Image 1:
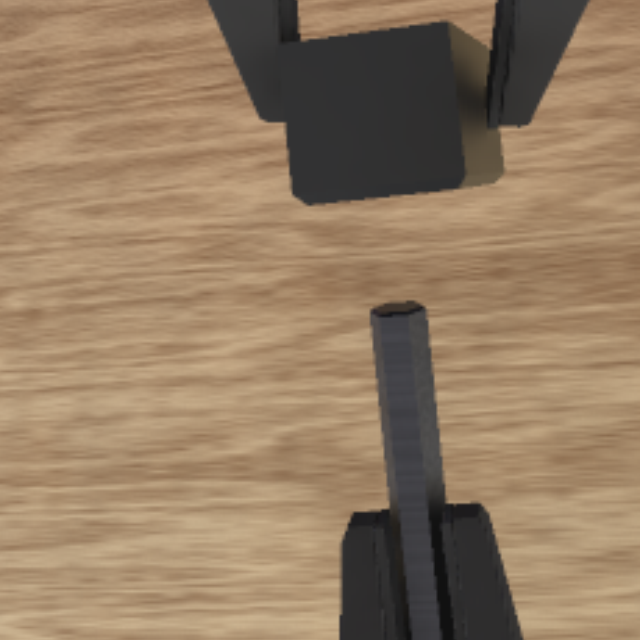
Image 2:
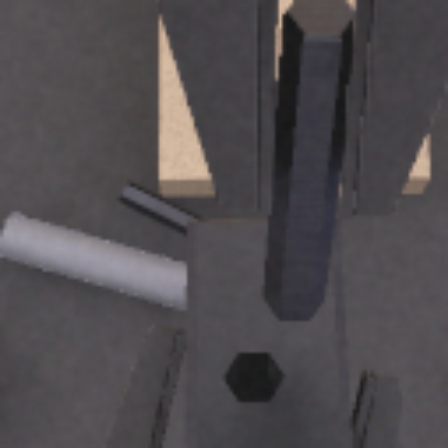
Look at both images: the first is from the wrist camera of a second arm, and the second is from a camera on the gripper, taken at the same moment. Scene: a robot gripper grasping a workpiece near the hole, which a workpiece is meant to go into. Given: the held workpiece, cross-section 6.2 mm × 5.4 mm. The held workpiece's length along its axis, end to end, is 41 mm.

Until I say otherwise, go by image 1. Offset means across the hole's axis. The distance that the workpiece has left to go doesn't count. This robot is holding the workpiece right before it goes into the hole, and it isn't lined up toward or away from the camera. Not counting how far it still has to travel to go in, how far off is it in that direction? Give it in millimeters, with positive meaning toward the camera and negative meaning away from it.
-4.0 mm
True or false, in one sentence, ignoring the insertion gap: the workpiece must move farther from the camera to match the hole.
False, it must not move farther from the camera.
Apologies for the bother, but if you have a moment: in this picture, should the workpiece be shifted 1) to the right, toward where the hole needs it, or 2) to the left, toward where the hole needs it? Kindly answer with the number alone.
1
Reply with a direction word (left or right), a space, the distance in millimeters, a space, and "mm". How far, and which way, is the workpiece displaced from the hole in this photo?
left 3.3 mm
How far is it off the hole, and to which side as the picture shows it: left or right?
3.3 mm to the left
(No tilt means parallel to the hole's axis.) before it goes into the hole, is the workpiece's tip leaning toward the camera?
yes
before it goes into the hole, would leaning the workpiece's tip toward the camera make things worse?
yes
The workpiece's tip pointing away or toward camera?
toward
